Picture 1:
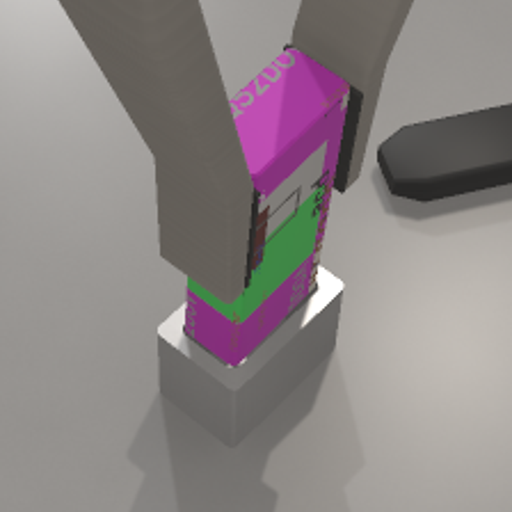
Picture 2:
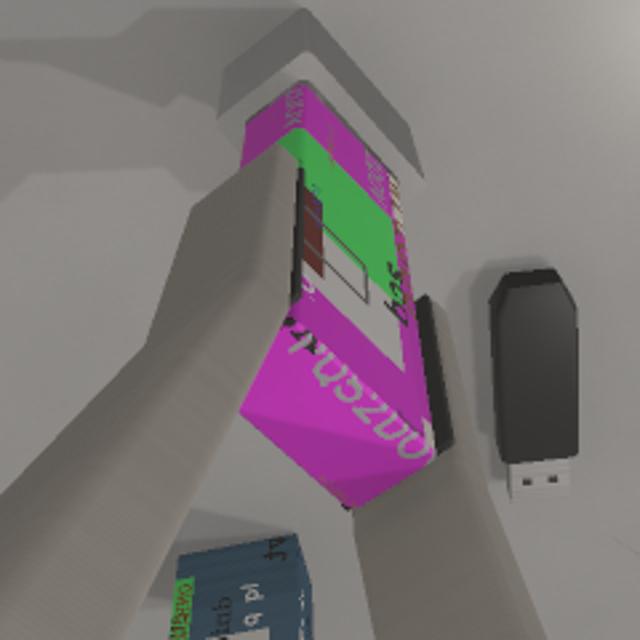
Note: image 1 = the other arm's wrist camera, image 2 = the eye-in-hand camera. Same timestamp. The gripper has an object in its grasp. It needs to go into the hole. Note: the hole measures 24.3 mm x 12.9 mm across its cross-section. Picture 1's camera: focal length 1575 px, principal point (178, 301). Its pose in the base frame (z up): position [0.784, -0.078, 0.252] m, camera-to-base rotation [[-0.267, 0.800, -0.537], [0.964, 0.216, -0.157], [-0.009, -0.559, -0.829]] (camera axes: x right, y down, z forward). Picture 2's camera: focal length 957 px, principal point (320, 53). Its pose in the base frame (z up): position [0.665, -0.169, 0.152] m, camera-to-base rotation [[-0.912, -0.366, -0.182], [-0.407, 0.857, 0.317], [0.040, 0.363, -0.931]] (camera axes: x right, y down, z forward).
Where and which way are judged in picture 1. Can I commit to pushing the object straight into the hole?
Yes. It's lined up and straight, so slide it straight in.
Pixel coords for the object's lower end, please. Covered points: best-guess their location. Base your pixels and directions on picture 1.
(250, 306)
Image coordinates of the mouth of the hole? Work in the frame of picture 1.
(251, 307)
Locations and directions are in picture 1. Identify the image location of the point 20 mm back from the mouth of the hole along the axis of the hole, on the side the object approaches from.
(254, 240)
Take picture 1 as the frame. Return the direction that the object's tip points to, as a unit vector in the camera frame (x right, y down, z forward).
[-0.02, 0.53, 0.85]
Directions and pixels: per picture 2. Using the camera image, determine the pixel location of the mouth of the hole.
(322, 155)
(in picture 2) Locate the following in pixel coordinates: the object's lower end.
(322, 155)
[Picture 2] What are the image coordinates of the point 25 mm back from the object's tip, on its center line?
(322, 249)
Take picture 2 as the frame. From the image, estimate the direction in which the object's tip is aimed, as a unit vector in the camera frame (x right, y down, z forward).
[0.00, -0.39, 0.92]
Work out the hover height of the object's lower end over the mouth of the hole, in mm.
0
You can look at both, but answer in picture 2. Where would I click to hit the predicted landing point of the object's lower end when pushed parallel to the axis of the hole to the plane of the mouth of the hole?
(322, 154)
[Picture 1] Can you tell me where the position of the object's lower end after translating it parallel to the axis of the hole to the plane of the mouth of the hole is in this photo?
(250, 308)
